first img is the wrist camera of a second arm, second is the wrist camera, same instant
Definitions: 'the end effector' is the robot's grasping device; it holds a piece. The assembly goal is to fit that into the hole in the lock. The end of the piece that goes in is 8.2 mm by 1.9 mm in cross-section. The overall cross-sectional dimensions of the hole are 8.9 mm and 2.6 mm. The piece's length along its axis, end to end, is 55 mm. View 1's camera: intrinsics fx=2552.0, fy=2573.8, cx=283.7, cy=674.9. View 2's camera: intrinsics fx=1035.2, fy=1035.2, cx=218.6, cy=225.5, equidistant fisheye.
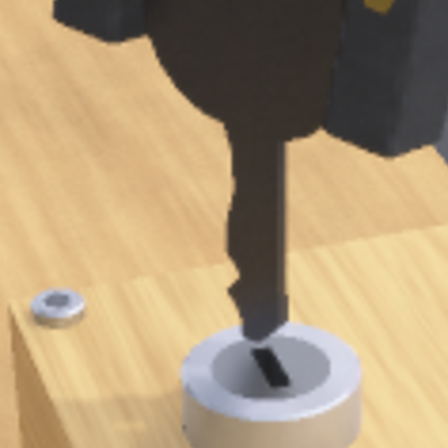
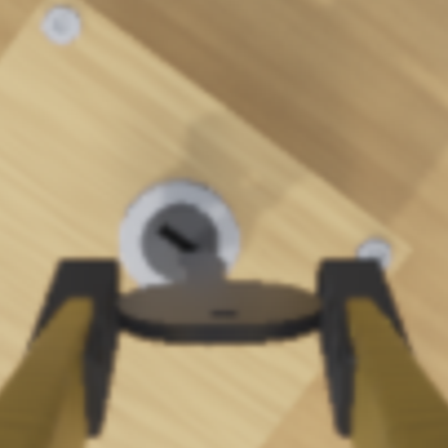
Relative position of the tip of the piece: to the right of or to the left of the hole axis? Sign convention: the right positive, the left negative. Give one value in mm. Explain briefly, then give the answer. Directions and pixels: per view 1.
Tip at (255, 336), hole at (271, 367)
Gap along the axis ≈ 1.6 mm
Pushed straight in, it lands at (255, 348)
Its miss has a component of 15.0 px to the left
Scale that way ≈ 8.42 px/mm
Offset = 15.0 / 8.42 = 1.8 mm
Final answer: -1.8
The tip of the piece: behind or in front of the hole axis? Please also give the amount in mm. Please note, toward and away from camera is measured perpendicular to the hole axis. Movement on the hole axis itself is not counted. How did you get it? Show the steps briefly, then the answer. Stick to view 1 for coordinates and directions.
Tip at (255, 336), hole at (271, 367)
Gap along the axis ≈ 1.6 mm
Pushed straight in, it lands at (255, 348)
Its miss has a component of 19.5 px away from the viewer
Scale that way ≈ 4.55 px/mm
Offset = 19.5 / 4.55 = 4.3 mm
Final answer: Behind, 4.3 mm
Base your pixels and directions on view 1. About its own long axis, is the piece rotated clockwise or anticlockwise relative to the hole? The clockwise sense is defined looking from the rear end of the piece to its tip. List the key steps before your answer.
Across its tip, its midline runs from (247, 333) to (263, 340)
Matched to the hole, that would run from (252, 331) to (258, 342)
So it's rolled about 37° anticlockwise
Final answer: Anticlockwise
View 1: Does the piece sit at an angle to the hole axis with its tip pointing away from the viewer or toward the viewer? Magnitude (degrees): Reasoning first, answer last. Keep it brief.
Tip at (255, 336)
30 mm back along its center line: (251, 105)
If it were straight, that would be at (249, 104)
The difference has a component of 1.3 px toward the viewer
At about 4.15 px/mm, that's 1.3 / 4.15 = 0.3 mm
Its rear end leans asin(0.3 / 30) = 1° that way, so its tip points away from the viewer
Final answer: Away, 1 degree
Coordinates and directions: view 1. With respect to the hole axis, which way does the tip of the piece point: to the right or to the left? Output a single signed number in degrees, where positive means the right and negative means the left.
0
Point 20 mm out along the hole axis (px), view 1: (267, 215)
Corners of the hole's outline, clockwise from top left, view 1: (249, 350), (270, 346), (293, 385), (271, 389)
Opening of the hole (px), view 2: (180, 242)
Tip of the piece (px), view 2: (203, 256)
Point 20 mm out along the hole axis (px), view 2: (185, 263)
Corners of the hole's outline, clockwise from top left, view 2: (164, 221), (204, 250), (195, 262), (155, 233)
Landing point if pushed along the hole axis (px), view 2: (202, 254)
